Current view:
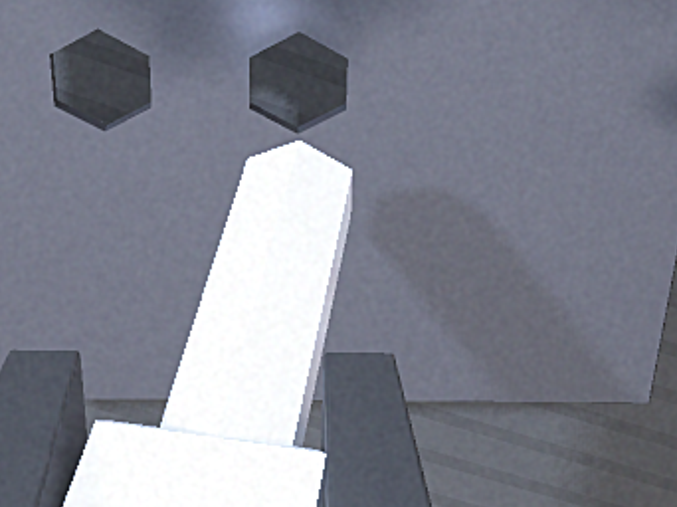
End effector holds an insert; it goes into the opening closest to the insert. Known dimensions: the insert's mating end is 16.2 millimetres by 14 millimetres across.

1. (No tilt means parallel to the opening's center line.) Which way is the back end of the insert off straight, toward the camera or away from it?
Away from the camera, by 11°.
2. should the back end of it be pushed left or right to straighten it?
right
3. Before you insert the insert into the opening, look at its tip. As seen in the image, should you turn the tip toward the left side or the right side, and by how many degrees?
The left side, 10 degrees
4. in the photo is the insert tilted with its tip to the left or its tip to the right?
right
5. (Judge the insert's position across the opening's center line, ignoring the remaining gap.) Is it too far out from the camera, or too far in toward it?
Too far out from the camera, 6.3 mm.
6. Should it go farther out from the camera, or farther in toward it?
Farther in toward the camera, 6.3 mm.
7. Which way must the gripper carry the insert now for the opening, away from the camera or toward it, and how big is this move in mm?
Toward the camera, 6.3 mm.
